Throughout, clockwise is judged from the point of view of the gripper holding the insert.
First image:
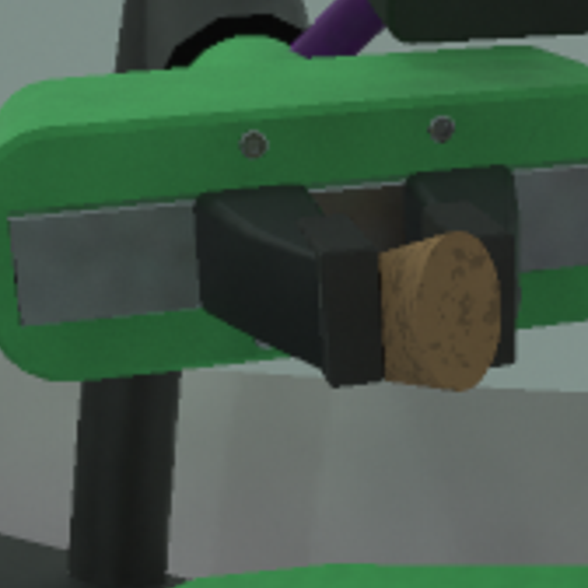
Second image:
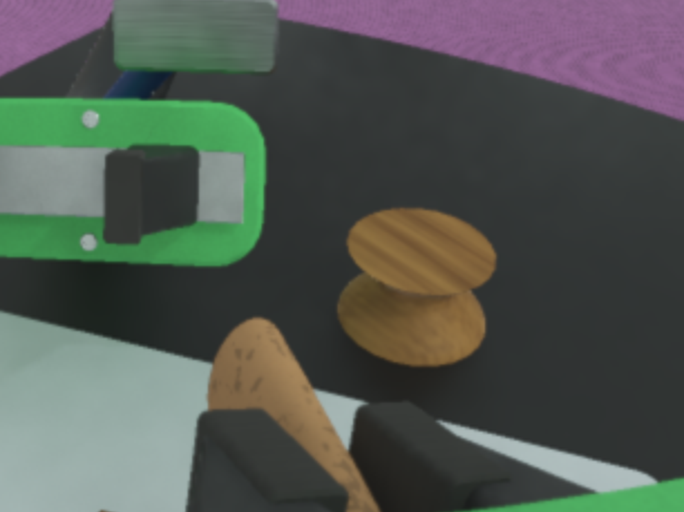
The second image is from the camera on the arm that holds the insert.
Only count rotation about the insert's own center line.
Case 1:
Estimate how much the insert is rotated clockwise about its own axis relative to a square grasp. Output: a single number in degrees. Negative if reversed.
-6.9
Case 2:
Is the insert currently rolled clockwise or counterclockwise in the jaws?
counterclockwise
